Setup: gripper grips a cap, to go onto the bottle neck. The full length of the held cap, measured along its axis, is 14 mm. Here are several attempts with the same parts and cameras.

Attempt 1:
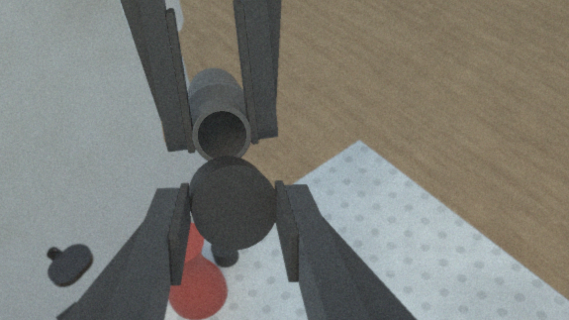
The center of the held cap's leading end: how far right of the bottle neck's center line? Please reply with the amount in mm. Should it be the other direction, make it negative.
1

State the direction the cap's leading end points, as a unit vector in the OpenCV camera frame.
[-0.13, -0.22, 0.97]

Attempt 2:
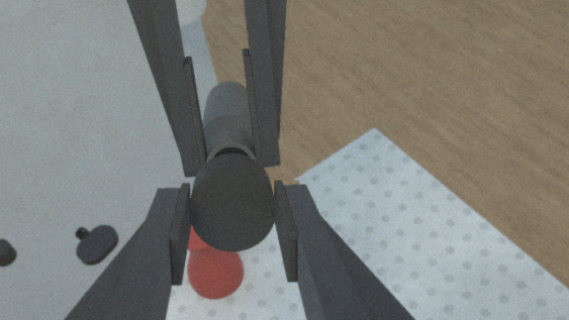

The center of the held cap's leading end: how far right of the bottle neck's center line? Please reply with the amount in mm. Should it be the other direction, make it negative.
0

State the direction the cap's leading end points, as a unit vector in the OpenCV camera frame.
[-0.01, -0.32, 0.95]

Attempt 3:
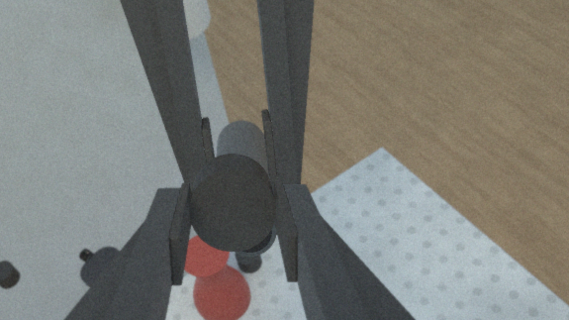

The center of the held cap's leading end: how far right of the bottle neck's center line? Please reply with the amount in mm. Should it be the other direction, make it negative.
-4

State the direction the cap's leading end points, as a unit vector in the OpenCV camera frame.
[-0.01, -0.32, 0.95]

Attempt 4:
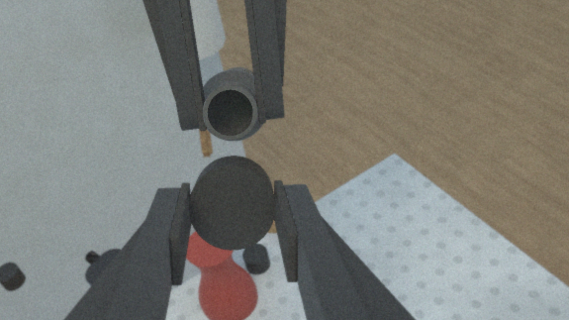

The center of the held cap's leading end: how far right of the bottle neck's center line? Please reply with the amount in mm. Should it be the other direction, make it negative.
1

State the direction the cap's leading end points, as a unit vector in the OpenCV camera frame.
[0.03, -0.23, 0.97]

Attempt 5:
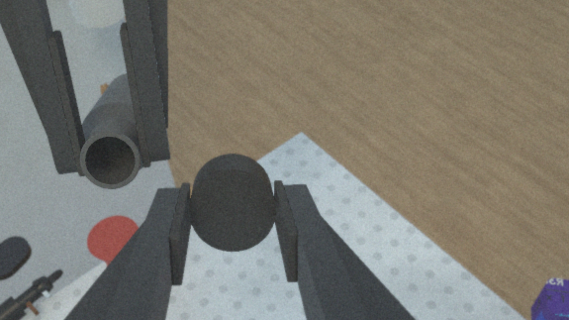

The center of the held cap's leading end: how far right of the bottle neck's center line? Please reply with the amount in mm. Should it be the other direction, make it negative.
27

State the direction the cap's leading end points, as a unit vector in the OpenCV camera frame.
[-0.01, -0.32, 0.95]
